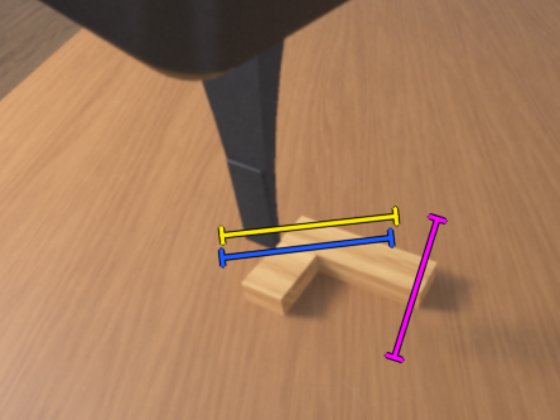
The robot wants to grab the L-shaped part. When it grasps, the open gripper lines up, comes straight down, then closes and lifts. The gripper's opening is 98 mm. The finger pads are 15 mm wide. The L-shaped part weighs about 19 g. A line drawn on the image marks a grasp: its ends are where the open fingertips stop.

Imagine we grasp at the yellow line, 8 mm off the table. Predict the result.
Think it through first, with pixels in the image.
Open fingertips: (222, 235) and (395, 216)
Way in: clear.
The fingers overlap it by 5 mm from their tips.
They meet a corner or a slope.
That's too steep for friction to hold.
Answer: It slips out as the fingers close.
